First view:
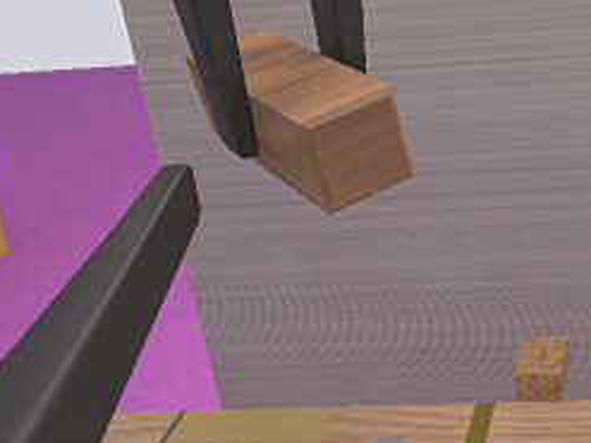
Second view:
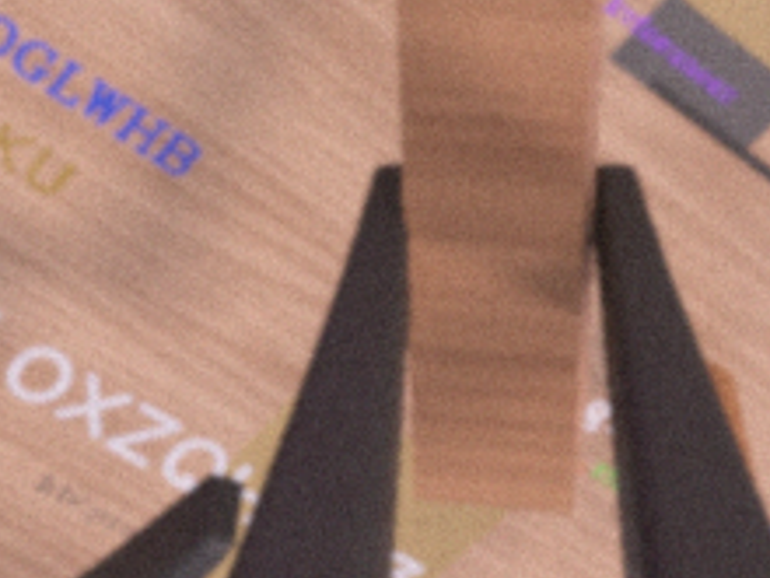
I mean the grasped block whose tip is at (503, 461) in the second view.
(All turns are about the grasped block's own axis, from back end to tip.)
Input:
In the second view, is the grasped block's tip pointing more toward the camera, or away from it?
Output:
Away

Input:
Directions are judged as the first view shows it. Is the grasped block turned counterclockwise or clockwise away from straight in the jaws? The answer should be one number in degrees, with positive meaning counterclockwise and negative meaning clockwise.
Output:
8

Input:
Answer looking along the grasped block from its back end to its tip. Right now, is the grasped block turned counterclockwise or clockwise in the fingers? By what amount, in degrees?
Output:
Clockwise, 8 deg

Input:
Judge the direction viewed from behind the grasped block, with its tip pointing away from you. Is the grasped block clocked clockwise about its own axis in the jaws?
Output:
Yes
